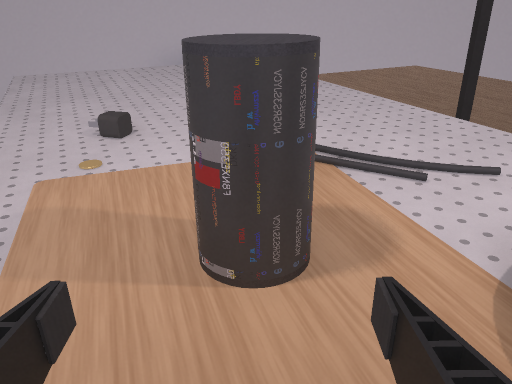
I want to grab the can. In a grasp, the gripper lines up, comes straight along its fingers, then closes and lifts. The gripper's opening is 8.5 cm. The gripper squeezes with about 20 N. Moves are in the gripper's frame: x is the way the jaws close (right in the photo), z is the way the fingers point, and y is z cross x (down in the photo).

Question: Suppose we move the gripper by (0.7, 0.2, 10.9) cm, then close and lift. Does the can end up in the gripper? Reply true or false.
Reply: true
